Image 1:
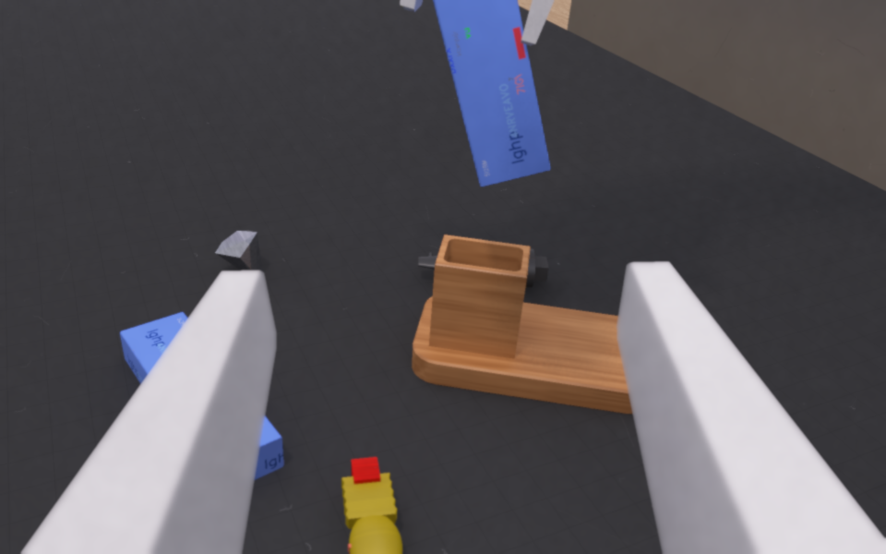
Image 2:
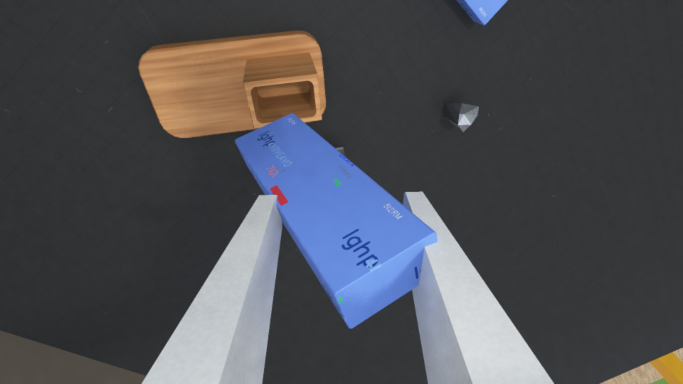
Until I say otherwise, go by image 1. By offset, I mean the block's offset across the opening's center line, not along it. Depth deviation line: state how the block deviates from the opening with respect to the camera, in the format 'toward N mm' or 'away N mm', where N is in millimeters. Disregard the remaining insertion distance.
away 0.9 mm

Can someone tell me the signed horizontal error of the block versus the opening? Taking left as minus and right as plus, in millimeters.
+6.3 mm

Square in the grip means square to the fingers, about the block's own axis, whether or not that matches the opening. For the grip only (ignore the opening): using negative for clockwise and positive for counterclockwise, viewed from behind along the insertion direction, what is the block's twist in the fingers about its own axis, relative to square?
14.3°

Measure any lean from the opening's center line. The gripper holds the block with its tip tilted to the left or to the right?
The tip is tilted to the right.

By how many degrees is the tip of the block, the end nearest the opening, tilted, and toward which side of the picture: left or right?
18.2° to the right

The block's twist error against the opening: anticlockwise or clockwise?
The twist error is anticlockwise.
